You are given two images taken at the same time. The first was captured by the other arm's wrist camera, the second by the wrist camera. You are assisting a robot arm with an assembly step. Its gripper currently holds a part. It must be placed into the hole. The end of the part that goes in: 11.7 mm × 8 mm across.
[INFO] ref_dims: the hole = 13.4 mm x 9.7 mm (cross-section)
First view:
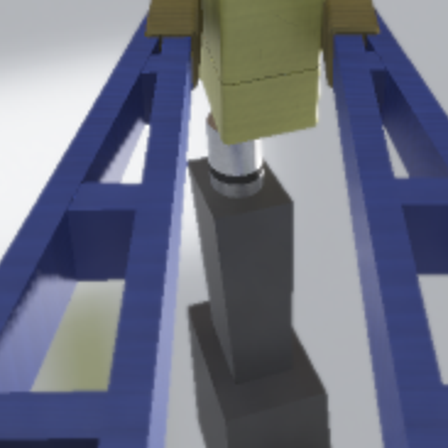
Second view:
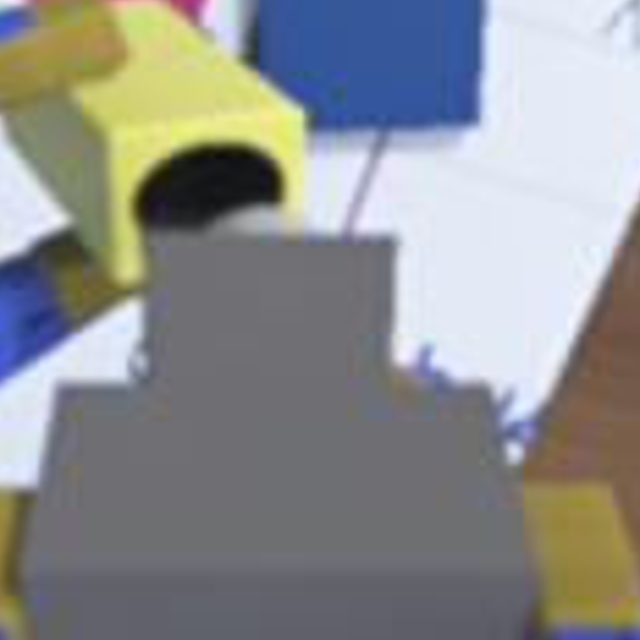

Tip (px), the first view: (231, 119)
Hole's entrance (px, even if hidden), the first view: (254, 96)
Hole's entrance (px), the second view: (210, 198)
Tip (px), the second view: (267, 249)
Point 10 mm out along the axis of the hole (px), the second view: (251, 239)
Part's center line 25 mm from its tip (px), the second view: (270, 389)
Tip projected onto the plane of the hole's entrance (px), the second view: (241, 223)
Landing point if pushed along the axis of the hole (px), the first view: (231, 87)
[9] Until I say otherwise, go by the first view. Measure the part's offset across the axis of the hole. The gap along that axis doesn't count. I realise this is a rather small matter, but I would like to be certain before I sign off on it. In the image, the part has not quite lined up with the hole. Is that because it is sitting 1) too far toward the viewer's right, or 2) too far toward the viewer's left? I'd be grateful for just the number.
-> 2
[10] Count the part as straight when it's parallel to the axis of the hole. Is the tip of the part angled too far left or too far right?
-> Too far left
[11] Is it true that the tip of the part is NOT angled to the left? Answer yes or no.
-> no
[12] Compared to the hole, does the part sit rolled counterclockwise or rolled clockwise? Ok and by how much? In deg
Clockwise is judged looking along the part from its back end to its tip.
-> 1° clockwise
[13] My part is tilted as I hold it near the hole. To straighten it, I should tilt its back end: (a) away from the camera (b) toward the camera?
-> a
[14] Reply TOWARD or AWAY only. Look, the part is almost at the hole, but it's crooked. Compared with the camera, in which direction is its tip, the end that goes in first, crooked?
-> AWAY
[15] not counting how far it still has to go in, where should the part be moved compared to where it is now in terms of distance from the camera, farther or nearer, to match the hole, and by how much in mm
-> nearer, 2.0 mm
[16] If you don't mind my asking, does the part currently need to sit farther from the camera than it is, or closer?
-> closer
